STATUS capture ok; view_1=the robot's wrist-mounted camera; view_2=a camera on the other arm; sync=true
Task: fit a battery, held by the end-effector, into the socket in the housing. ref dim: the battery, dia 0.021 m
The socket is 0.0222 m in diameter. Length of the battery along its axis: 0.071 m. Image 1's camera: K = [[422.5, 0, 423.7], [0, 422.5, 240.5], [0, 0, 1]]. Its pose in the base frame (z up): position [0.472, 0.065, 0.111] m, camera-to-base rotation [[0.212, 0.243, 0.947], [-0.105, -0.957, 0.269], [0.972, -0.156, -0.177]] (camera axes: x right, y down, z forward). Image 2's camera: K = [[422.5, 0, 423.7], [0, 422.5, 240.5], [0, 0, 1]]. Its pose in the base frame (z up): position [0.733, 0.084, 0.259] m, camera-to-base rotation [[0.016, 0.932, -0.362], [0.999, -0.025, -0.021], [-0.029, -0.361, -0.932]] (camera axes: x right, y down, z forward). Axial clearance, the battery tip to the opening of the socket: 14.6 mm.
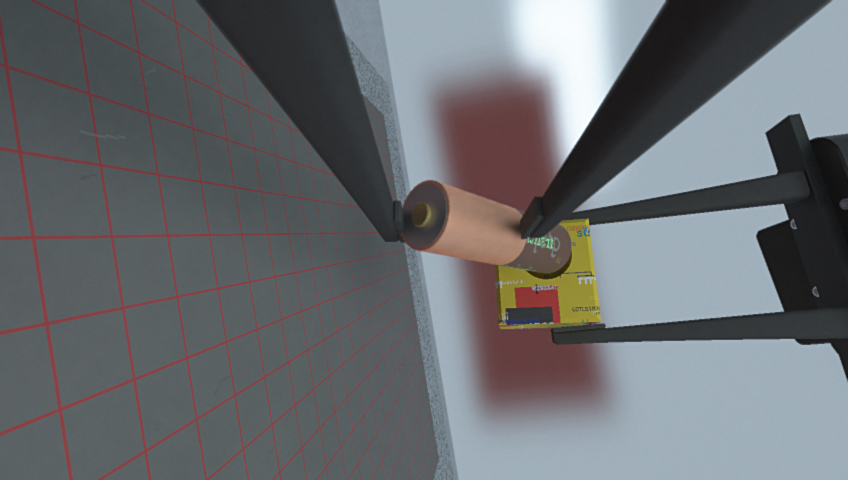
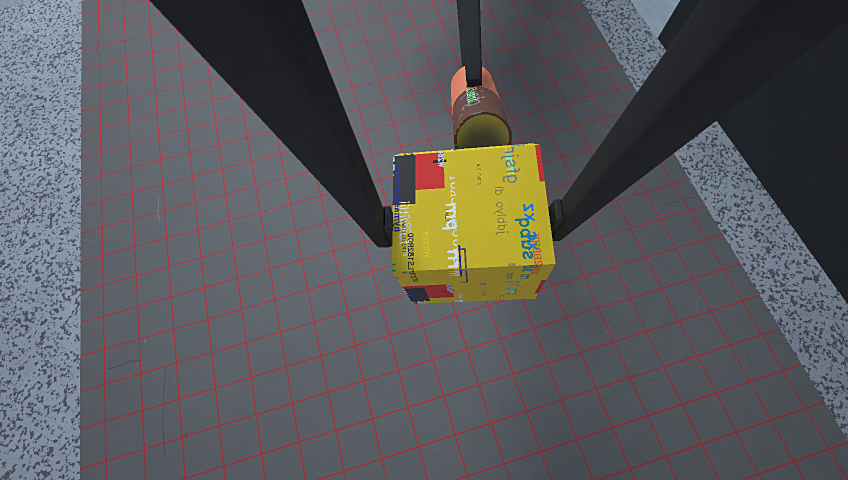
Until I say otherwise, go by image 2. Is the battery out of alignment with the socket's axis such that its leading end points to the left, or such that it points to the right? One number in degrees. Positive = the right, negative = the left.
3
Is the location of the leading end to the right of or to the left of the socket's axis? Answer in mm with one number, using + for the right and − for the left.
-0.5
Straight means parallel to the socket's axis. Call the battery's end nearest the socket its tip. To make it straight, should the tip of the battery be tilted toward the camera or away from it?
The tip should be tilted 34° away from the camera.
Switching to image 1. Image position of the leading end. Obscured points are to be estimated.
(547, 247)
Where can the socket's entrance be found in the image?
(545, 254)
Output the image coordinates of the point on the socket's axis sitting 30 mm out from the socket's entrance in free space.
(550, 236)
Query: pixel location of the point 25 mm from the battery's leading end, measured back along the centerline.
(511, 238)
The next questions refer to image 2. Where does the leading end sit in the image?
(482, 140)
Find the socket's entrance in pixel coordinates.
(486, 175)
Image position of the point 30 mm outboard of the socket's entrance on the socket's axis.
(481, 105)
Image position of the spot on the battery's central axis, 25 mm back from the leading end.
(478, 117)
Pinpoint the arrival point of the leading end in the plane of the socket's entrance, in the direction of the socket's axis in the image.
(485, 175)
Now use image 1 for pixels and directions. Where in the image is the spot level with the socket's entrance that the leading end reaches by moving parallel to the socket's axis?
(545, 255)
